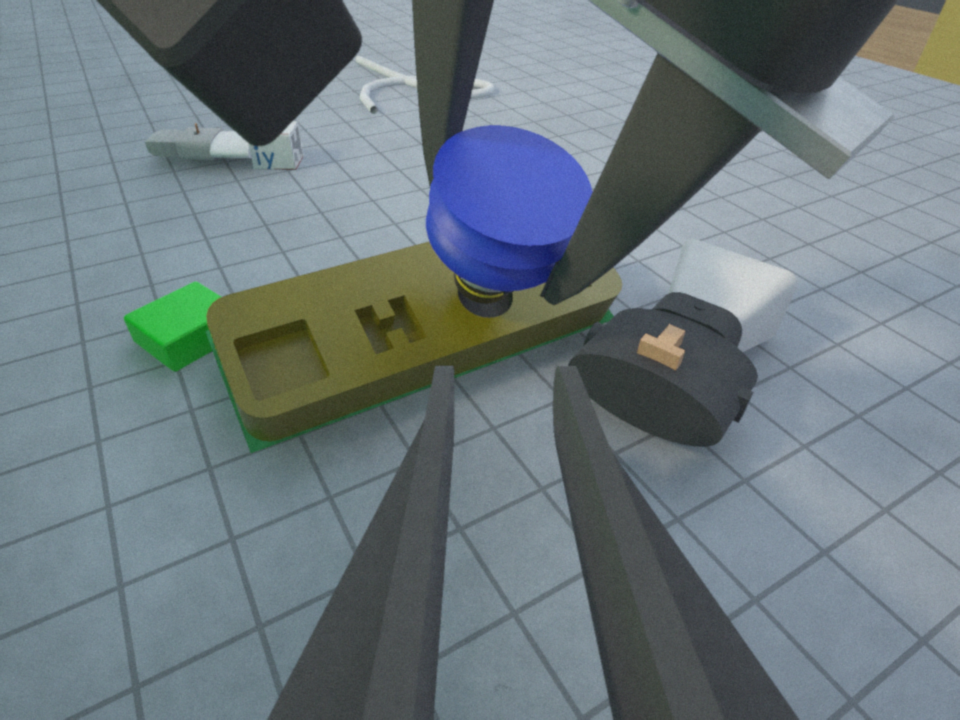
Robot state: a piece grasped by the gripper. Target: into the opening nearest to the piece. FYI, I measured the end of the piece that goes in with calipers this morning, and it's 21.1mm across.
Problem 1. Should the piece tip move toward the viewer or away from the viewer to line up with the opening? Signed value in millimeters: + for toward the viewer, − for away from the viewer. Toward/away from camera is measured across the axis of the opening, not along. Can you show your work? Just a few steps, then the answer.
Tip at (482, 280), opening at (485, 293)
Gap along the axis ≈ 8.5 mm
Pushed straight in, it lands at (477, 294)
Its miss has a component of 3.3 px toward the viewer
Scale that way ≈ 2.12 px/mm
Offset = 3.3 / 2.12 = 1.6 mm
Answer: -1.6
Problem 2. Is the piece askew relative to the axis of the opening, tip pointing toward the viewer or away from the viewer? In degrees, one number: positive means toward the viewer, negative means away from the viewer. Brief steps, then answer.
Tip at (482, 280)
30 mm back along its center line: (501, 223)
If it were straight, that would be at (501, 223)
The difference has a component of 0.0 px toward the viewer
At about 2.28 px/mm, that's 0.0 / 2.28 = 0.0 mm
Its rear end leans asin(0.0 / 30) = 0° that way
Answer: 0
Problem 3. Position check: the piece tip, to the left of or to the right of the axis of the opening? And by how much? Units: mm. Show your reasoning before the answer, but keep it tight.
Tip at (482, 280), opening at (485, 293)
Gap along the axis ≈ 8.5 mm
Pushed straight in, it lands at (477, 294)
Its miss has a component of 7.2 px to the left
Scale that way ≈ 2.69 px/mm
Offset = 7.2 / 2.69 = 2.7 mm
Answer: 2.7 mm left
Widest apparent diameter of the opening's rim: 57 px
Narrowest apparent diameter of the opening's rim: 45 px
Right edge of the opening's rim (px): (512, 303)
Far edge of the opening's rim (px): (492, 273)
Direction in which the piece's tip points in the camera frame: [-0.20, 0.50, 0.85]
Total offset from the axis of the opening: 3.1 mm
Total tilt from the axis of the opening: 0 deg
